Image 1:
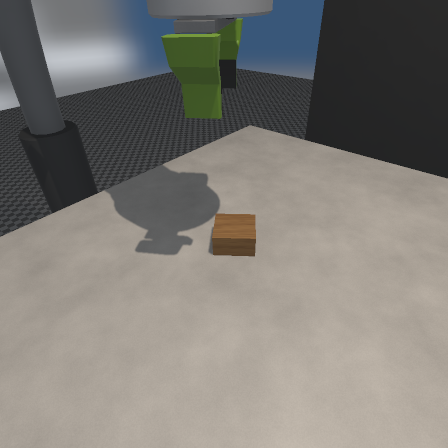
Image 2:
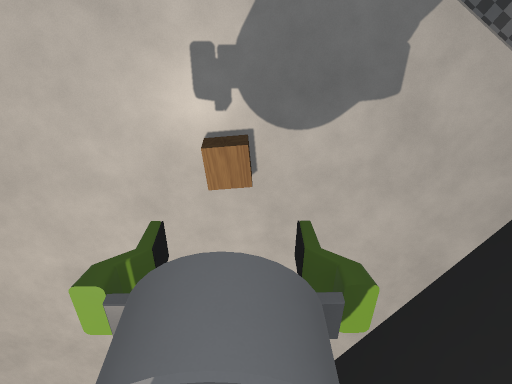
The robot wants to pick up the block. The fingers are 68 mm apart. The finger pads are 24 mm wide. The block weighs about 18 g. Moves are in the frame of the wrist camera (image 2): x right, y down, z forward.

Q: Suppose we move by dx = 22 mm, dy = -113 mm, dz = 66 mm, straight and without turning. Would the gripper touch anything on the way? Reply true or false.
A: false

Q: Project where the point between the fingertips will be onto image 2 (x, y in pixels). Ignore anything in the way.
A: (268, 68)

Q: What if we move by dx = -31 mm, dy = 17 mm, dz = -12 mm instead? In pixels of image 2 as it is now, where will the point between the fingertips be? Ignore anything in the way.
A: (166, 275)

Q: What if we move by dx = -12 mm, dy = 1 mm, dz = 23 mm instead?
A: (214, 235)

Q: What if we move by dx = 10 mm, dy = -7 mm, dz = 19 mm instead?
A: (251, 223)

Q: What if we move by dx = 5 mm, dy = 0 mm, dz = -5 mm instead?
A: (241, 240)

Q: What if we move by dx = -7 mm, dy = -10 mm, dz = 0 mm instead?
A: (218, 219)

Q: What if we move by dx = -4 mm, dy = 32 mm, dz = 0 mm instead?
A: (224, 298)

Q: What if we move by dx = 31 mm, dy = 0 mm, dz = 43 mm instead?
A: (284, 229)

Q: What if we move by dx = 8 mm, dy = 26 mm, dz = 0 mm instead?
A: (246, 287)
